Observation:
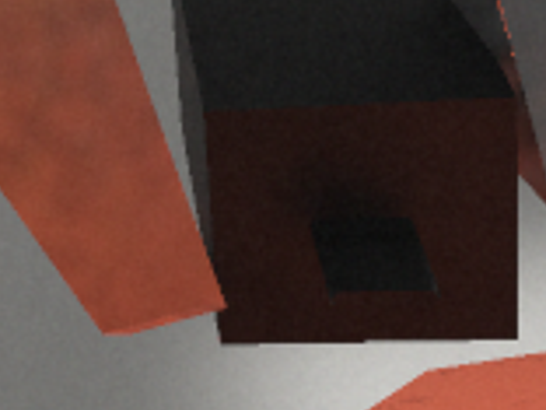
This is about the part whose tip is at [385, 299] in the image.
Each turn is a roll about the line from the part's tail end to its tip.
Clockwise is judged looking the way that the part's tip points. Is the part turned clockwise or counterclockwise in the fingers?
Counterclockwise
